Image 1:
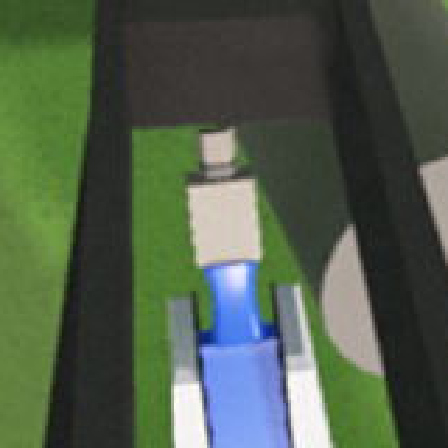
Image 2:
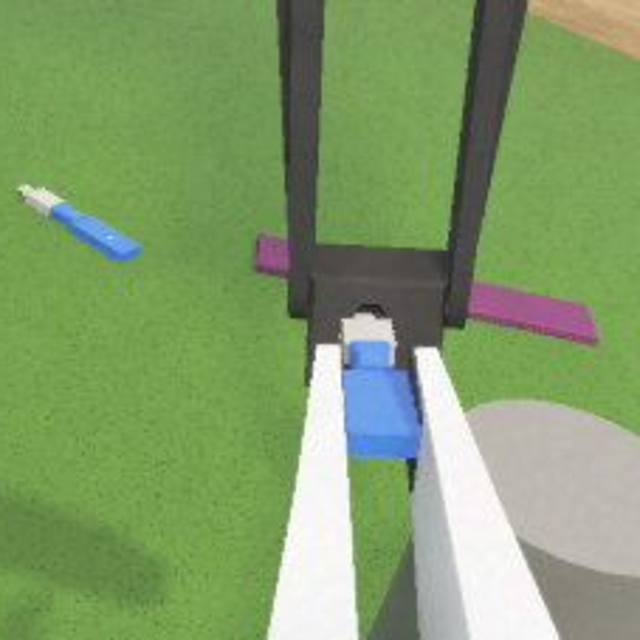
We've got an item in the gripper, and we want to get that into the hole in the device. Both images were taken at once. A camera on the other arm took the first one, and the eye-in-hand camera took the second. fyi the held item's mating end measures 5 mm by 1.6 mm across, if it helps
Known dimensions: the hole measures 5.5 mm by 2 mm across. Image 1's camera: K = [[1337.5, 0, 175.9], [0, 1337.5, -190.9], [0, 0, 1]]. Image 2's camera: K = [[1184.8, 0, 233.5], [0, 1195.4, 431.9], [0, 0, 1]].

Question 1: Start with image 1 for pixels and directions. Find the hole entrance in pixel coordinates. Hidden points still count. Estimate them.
(222, 103)
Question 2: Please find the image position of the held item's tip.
(213, 130)
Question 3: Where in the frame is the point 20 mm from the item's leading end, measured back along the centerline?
(229, 265)
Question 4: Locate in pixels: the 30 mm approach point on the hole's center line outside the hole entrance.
(228, 289)
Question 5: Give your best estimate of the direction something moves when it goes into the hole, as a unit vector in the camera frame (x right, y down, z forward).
[-0.04, -0.93, -0.36]
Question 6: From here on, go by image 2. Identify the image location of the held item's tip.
(363, 318)
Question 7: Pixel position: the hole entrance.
(371, 309)
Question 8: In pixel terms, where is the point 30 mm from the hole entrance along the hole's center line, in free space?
(366, 387)
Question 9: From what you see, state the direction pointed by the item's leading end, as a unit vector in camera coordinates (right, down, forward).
[0.05, -0.41, 0.91]
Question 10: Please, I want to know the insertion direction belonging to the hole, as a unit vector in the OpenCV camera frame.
[0.12, -0.51, 0.85]
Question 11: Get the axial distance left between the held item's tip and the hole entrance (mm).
4.1
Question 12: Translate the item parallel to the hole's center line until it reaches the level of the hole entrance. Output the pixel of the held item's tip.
(364, 309)
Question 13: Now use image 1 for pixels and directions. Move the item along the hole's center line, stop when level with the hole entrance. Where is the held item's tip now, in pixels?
(212, 104)
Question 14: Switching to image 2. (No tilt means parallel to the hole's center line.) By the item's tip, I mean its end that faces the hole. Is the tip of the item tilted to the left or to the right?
The tip is tilted to the left.
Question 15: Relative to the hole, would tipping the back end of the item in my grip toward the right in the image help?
No
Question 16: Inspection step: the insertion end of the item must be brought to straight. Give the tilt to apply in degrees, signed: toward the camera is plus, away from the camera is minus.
7°
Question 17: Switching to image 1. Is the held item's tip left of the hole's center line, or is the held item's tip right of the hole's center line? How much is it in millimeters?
1.3 mm left
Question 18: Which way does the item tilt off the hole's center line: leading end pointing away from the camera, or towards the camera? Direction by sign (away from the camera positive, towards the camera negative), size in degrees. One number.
7
